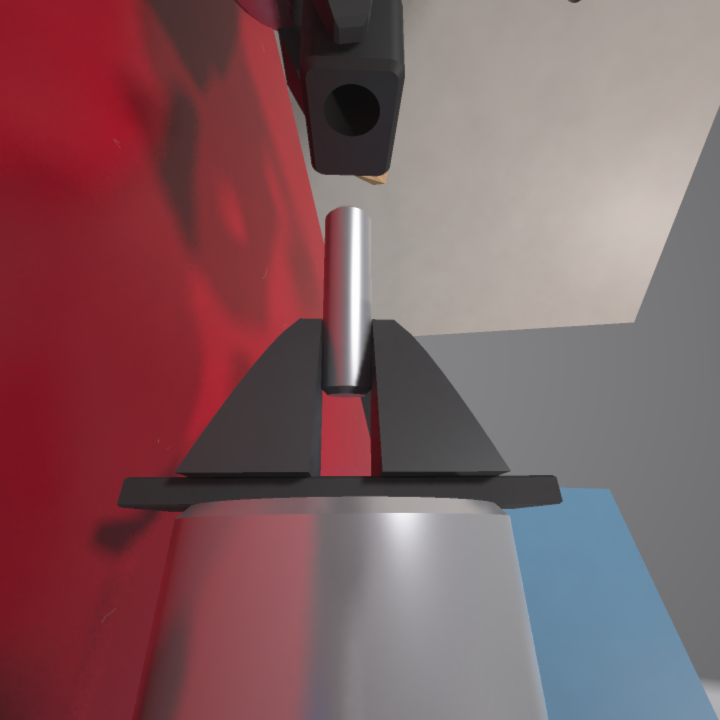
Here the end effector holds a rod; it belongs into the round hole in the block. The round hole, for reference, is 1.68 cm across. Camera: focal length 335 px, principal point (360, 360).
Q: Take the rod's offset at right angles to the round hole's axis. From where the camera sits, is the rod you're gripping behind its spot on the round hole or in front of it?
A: Behind

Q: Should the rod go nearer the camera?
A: Yes

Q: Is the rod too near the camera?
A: No

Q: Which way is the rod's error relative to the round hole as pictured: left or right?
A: Left

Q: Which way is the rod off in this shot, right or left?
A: It's off to the left.
